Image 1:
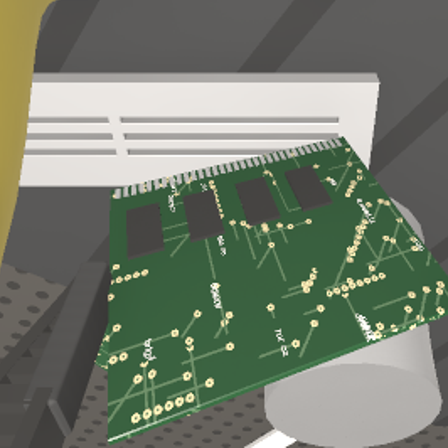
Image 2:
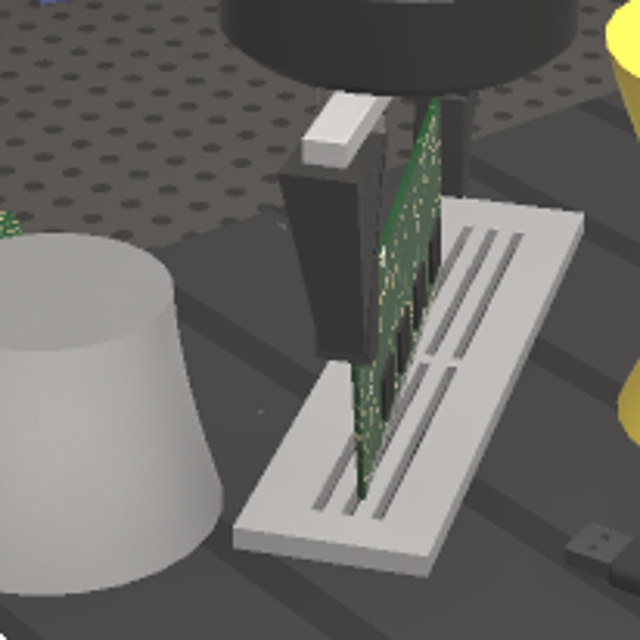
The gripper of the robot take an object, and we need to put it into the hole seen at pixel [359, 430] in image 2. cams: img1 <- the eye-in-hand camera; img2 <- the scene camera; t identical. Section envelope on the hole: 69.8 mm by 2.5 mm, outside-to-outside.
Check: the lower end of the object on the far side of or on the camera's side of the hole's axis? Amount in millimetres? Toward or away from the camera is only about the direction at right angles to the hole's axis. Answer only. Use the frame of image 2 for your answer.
6 mm to the camera's side

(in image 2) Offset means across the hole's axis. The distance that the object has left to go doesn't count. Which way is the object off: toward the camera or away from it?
Toward the camera, 6 mm.

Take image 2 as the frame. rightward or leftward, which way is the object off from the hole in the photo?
rightward

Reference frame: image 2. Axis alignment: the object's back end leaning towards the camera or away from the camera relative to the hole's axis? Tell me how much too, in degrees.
19.1° towards

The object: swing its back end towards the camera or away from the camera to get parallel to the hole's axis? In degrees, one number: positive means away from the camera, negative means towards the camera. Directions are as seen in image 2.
19.1
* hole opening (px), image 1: (231, 152)
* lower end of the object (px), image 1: (235, 163)
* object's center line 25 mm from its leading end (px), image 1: (259, 228)
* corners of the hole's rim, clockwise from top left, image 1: (128, 150), (335, 150), (334, 155), (129, 155)
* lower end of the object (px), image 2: (401, 384)
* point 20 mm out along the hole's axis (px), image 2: (359, 355)
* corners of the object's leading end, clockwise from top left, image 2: (434, 279), (440, 280), (366, 496), (359, 495)
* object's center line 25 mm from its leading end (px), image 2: (399, 310)
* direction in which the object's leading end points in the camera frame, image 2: [-0.03, 0.67, 0.74]
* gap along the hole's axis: 16 mm
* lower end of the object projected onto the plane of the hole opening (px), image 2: (400, 444)
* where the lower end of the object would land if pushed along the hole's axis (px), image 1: (240, 127)
